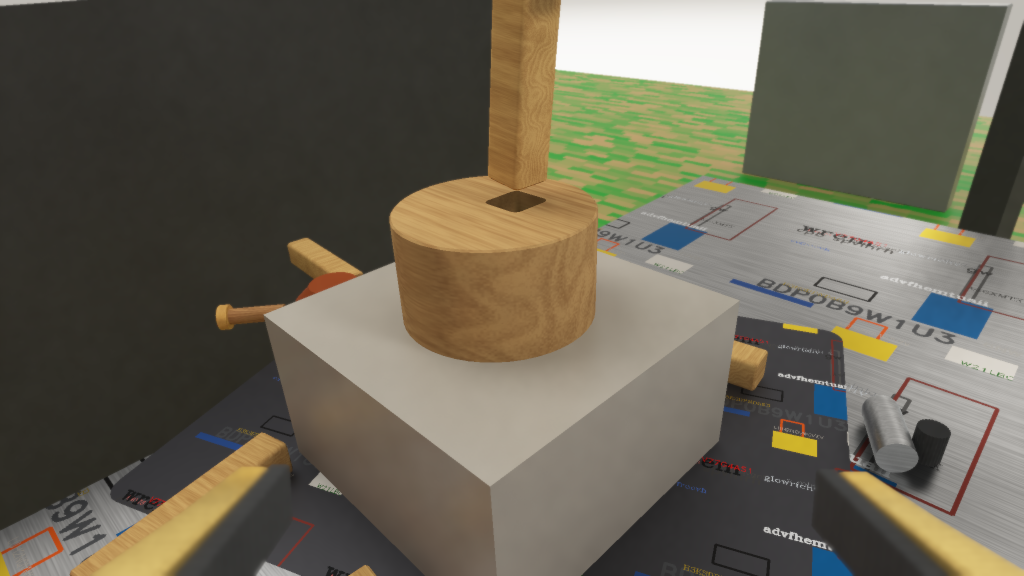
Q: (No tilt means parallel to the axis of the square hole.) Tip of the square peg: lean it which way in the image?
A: Right
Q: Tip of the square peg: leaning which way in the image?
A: Left
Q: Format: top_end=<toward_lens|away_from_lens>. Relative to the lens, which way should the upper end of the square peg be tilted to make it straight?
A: top_end=away_from_lens
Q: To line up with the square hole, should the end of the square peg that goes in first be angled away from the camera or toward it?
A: toward
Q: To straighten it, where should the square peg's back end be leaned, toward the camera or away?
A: It should be leaned away from the camera.
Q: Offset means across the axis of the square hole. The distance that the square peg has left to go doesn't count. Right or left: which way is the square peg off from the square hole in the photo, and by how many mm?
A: Right, 1.2 mm
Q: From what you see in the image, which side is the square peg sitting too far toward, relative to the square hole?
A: The right
